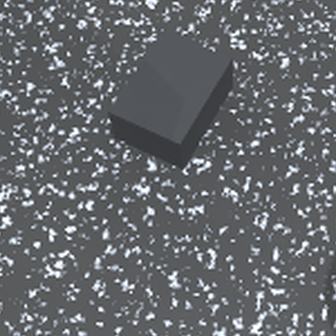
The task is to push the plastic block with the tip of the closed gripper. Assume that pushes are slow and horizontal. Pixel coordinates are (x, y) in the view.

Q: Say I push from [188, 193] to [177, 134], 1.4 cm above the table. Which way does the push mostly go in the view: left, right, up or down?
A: up

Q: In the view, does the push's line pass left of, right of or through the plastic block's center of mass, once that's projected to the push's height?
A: Through it

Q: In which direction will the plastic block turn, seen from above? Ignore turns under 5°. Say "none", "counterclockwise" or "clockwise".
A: none
